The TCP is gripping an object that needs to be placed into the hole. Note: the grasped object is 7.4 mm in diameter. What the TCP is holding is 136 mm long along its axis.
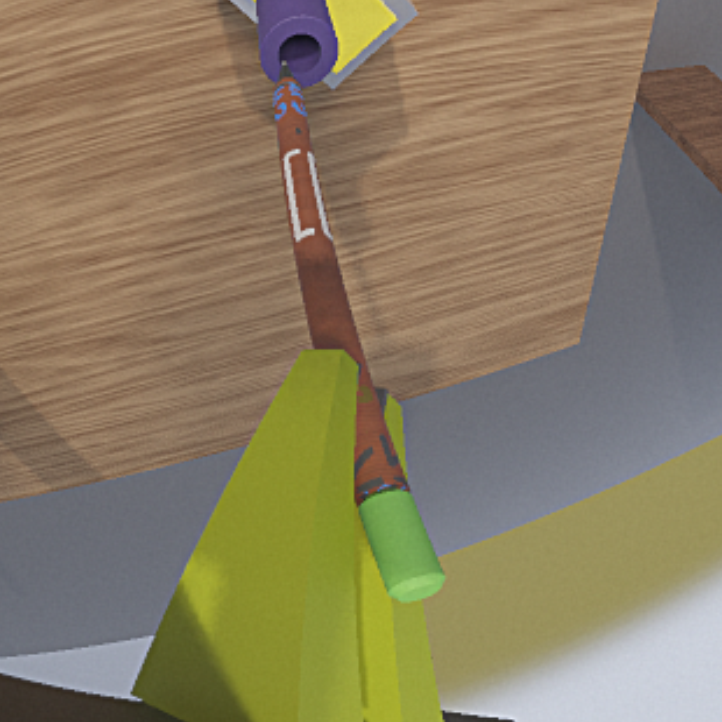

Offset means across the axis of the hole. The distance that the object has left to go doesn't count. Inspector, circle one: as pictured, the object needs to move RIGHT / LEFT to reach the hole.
Right
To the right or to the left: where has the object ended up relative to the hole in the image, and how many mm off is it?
To the left, 5 mm
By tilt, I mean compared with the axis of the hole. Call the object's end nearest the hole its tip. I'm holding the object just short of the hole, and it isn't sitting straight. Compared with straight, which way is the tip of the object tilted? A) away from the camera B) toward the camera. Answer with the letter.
A
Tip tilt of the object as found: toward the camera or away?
As found, the tip is tilted 3° away from the camera.
